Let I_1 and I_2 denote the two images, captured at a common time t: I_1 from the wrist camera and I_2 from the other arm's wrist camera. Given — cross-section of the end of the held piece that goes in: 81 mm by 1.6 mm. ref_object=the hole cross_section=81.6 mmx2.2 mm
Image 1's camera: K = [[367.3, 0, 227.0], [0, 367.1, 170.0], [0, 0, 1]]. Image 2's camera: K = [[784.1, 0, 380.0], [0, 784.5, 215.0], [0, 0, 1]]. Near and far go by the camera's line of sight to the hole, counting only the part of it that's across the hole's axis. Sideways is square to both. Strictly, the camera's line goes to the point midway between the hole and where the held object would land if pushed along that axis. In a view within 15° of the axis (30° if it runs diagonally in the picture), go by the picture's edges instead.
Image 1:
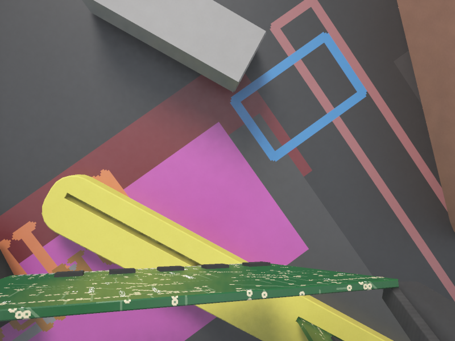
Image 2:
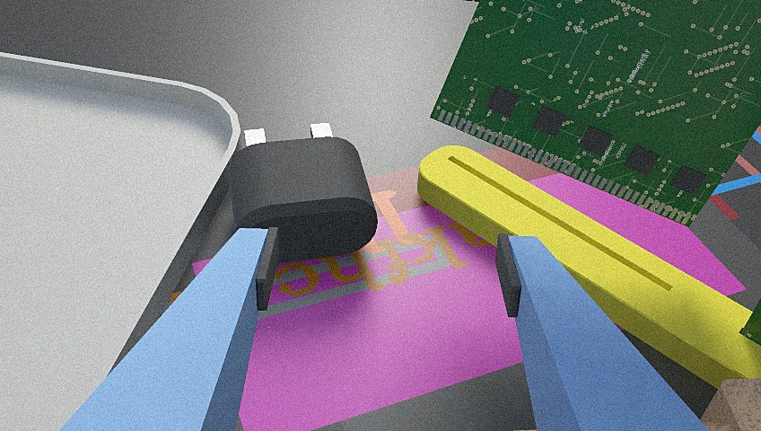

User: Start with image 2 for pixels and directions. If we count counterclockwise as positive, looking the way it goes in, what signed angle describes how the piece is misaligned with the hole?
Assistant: 29°
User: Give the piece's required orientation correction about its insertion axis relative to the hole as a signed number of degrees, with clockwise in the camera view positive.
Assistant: 29°
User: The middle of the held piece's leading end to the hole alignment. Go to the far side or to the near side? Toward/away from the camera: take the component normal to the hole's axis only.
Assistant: Far side
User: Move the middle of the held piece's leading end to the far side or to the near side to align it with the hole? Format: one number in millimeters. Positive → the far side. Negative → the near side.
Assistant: 3.0
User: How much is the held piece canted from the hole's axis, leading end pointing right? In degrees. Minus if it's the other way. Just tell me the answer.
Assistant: -13
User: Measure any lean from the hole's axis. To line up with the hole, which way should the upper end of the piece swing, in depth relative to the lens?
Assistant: Toward the lens
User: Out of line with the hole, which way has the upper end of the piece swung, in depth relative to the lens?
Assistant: Away from the lens
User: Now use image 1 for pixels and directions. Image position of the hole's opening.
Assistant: (161, 246)
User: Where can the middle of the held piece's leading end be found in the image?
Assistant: (149, 270)
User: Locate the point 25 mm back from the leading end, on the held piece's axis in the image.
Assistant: (161, 277)
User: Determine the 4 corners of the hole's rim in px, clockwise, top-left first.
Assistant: (70, 194), (250, 291), (248, 296), (67, 199)
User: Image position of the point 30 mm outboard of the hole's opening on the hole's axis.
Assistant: (151, 270)
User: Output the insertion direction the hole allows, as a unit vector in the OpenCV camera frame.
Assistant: [-0.08, -0.04, 1.00]
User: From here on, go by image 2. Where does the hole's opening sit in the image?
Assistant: (551, 217)
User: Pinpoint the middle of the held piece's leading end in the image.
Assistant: (559, 171)
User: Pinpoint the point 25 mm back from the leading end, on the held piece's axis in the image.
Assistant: (600, 96)
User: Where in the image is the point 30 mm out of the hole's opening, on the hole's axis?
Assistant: (572, 140)
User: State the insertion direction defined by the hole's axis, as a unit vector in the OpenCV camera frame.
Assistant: [-0.05, 0.73, 0.69]
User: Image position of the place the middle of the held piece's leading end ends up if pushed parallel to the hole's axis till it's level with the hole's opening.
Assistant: (545, 223)
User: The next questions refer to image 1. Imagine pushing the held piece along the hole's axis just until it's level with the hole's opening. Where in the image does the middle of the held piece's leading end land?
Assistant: (156, 254)
